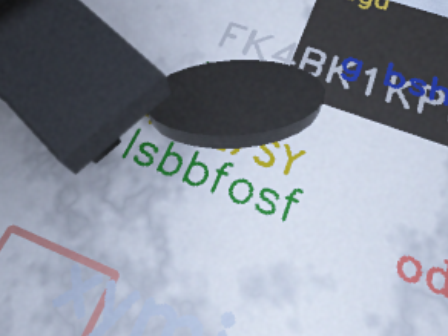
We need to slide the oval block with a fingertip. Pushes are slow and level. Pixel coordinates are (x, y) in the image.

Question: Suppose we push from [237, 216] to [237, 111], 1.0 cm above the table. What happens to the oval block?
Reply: It slides along with almost no turn.

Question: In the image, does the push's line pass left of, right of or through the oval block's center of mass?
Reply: Through it
